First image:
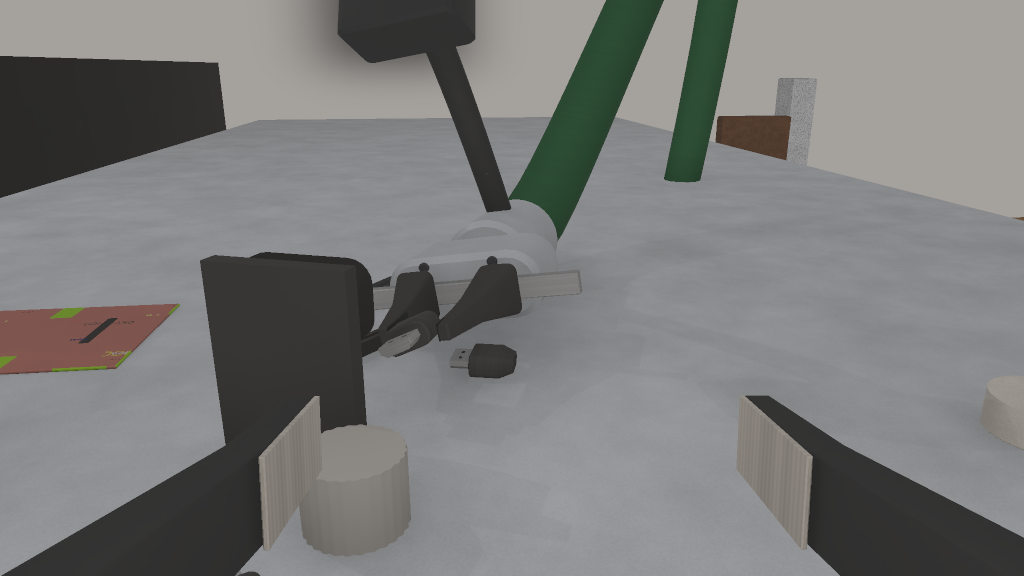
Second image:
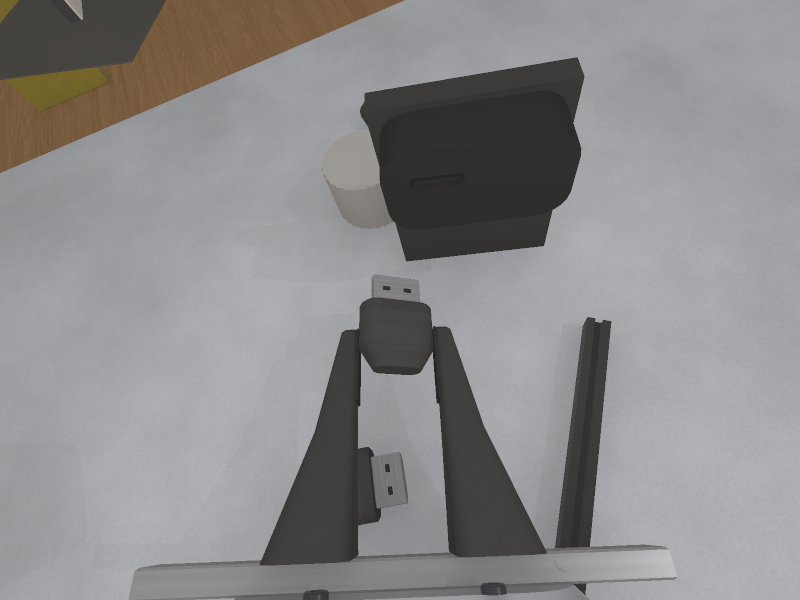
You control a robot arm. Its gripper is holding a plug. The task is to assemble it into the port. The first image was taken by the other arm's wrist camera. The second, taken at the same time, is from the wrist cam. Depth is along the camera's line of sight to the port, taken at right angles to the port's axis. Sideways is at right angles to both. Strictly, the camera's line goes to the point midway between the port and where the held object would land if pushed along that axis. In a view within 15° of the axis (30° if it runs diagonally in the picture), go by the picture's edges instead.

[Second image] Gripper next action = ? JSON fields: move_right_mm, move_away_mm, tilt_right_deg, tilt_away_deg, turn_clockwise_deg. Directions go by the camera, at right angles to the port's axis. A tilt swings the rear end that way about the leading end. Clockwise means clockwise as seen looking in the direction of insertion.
{"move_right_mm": 13.0, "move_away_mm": -27.5, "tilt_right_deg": -1, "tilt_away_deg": 0, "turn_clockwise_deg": -27}
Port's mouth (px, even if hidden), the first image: (335,287)
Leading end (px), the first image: (395,348)
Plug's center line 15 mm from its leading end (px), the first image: (411,334)
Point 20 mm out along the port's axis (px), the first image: (362,271)
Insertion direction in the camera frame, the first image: [-0.26, 0.29, -0.92]
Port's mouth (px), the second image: (436,182)
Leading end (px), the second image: (394,280)
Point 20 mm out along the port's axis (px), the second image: (442,248)
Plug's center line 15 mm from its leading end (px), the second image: (395,326)
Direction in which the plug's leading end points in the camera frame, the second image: [-0.04, -0.88, 0.47]
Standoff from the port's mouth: 12 mm
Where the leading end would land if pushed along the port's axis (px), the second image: (393,247)
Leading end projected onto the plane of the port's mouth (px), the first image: (381,360)
